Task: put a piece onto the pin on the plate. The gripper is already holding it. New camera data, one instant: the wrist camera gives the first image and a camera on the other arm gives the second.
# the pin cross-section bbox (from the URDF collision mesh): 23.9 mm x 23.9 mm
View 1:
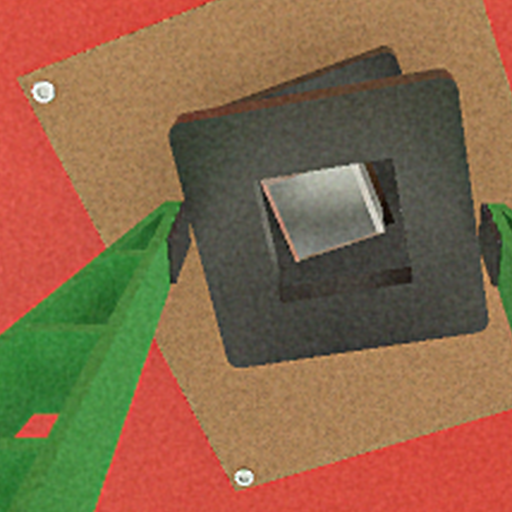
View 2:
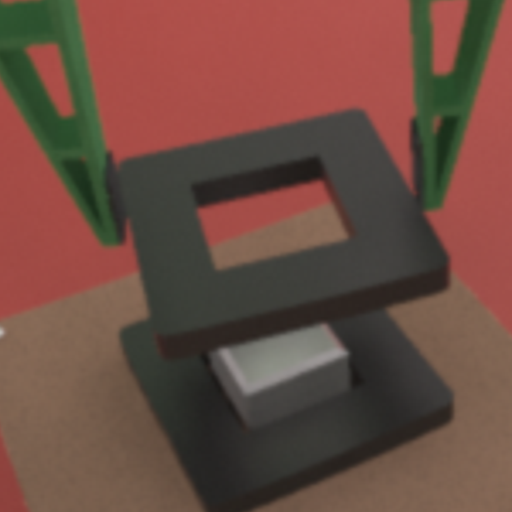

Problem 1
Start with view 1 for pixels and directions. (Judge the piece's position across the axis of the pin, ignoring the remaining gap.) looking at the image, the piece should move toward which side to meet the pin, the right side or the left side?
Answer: the left side

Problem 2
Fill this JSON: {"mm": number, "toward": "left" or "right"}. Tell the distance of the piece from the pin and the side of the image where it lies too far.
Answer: {"mm": 3, "toward": "right"}

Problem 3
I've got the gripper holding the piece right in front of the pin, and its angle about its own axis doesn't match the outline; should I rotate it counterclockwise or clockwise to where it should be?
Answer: Rotate it 10.6° counterclockwise.

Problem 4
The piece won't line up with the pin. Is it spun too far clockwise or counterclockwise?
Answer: It's spun 10.6° too far clockwise.

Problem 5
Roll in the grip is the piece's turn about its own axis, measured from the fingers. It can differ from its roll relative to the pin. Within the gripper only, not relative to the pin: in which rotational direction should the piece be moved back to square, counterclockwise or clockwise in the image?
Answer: Clockwise

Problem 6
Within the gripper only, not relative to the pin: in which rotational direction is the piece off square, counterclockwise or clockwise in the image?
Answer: Counterclockwise

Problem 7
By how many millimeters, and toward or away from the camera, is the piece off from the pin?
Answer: 8 mm toward the camera.
